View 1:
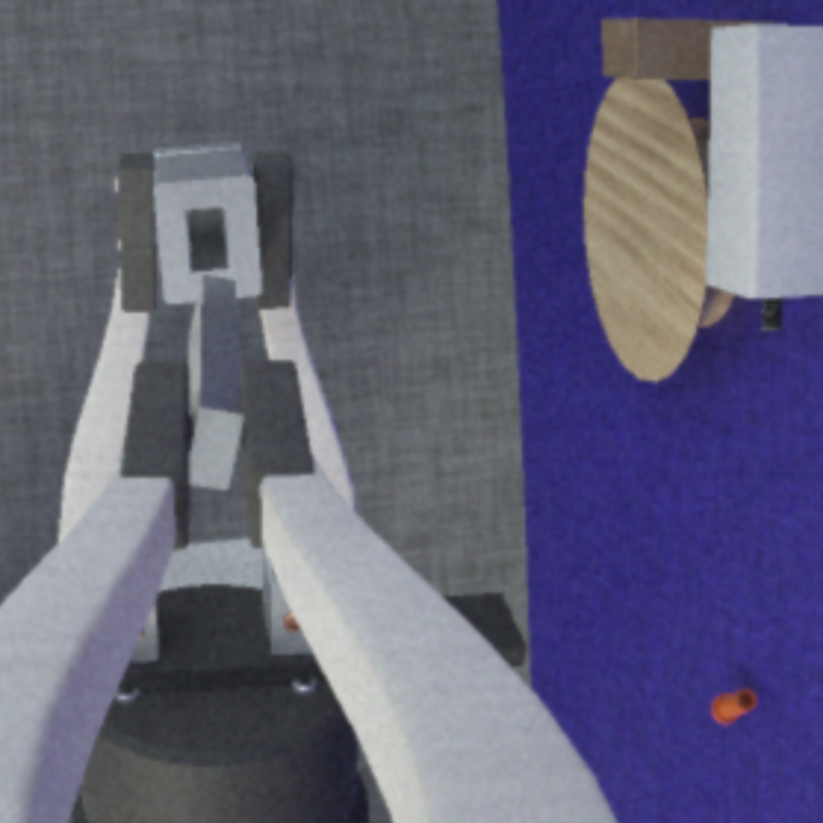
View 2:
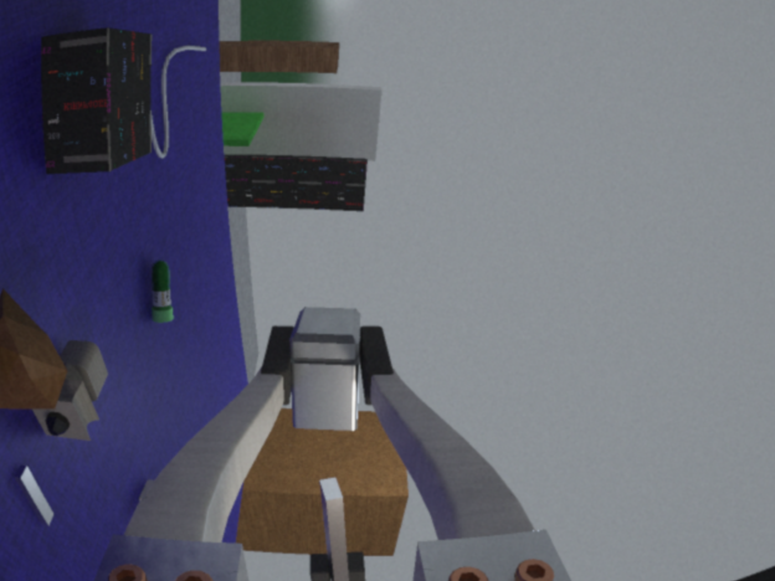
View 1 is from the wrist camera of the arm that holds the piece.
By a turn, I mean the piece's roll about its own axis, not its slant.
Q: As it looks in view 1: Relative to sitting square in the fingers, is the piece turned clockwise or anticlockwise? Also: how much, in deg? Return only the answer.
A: 12° clockwise
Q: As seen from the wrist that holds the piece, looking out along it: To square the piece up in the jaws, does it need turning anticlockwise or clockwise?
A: anticlockwise
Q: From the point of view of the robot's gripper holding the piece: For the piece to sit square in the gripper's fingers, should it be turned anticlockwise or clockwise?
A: anticlockwise
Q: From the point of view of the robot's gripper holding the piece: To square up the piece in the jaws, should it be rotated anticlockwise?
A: yes
